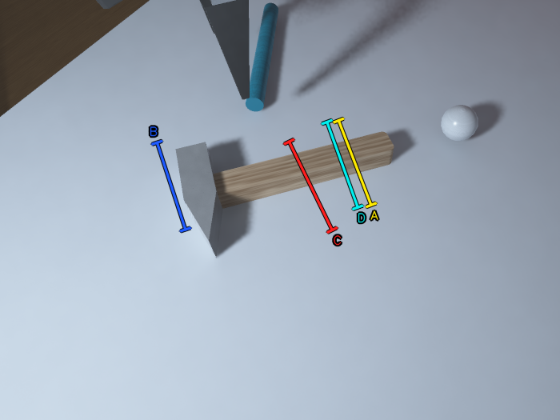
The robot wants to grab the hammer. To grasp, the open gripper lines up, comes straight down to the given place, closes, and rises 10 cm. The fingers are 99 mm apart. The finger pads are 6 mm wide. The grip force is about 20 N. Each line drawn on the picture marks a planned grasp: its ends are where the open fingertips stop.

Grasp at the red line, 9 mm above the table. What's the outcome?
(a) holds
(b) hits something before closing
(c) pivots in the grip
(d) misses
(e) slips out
c
